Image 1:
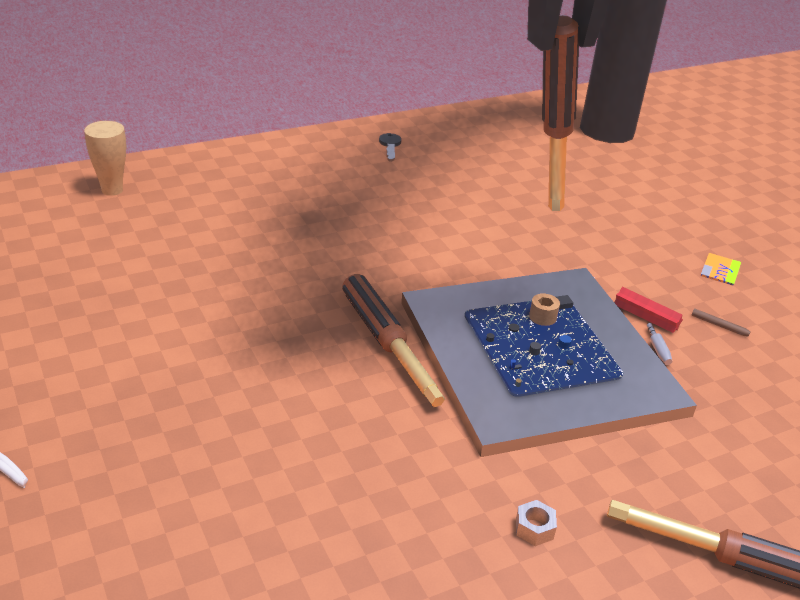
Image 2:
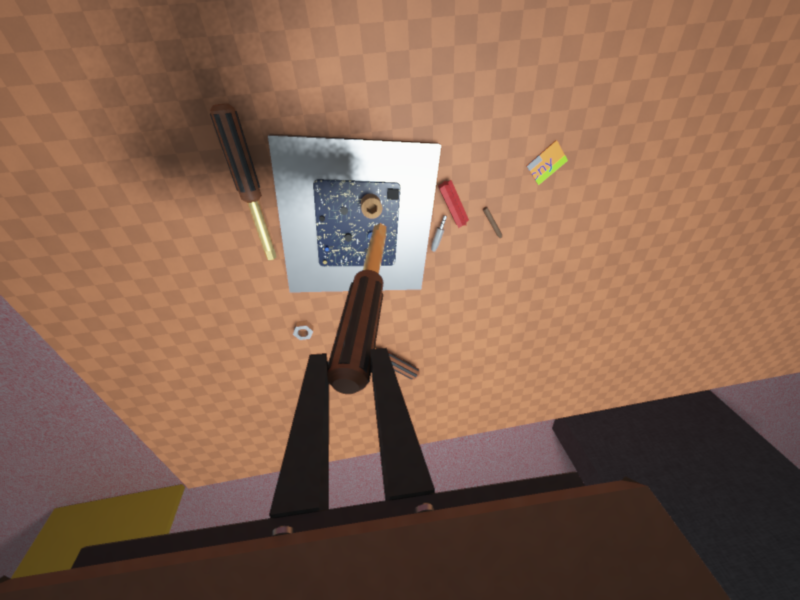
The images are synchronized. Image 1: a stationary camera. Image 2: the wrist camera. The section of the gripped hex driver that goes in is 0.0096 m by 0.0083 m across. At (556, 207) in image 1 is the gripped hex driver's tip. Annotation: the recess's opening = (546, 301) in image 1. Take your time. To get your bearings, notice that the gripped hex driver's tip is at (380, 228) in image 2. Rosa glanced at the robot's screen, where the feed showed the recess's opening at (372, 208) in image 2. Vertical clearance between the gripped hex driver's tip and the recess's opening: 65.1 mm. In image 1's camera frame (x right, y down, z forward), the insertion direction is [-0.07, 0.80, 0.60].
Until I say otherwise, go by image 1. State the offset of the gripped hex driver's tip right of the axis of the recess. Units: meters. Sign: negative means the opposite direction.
-0.0054
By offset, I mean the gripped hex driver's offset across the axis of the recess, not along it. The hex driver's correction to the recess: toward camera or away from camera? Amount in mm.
Toward camera, 8.2 mm.
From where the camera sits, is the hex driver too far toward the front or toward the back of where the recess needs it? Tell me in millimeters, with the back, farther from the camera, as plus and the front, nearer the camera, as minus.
+8.2 mm
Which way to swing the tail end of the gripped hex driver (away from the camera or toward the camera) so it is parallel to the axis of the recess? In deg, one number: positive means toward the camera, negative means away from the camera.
-12
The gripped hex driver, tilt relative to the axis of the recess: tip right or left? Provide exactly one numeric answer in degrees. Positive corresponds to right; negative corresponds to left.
+7
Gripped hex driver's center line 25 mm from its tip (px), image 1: (557, 175)
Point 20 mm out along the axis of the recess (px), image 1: (551, 276)
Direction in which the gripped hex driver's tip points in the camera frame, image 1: [0.10, 0.68, 0.73]
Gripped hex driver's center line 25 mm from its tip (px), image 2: (375, 248)
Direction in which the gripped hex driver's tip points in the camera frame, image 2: [0.07, -0.66, 0.75]
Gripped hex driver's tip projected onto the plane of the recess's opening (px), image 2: (371, 197)
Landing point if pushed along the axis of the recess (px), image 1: (539, 292)
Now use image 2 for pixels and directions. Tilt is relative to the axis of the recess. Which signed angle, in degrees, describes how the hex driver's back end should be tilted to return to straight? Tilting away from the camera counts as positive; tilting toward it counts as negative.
-3°
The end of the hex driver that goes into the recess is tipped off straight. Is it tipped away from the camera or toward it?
toward
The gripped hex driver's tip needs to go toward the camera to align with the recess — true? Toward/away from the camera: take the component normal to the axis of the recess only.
No
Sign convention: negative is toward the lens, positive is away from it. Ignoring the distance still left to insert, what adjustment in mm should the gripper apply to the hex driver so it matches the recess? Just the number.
9.6
